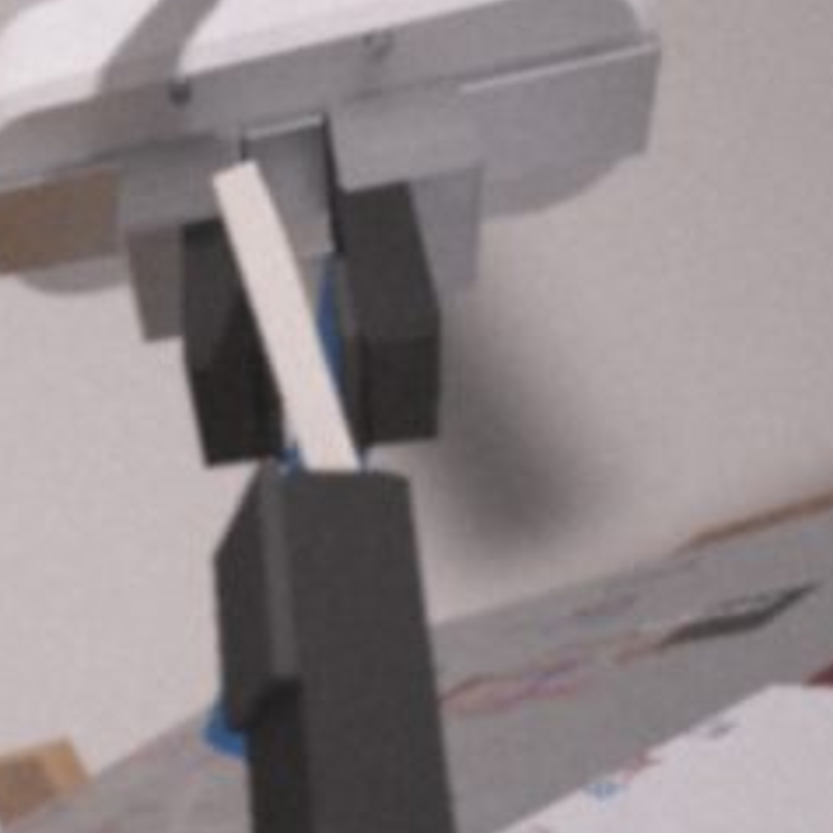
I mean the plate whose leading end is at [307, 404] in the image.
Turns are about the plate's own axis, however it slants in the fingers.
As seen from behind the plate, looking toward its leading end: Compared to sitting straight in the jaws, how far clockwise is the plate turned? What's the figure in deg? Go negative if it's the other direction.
12

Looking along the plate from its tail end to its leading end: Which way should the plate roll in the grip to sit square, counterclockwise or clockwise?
Counterclockwise
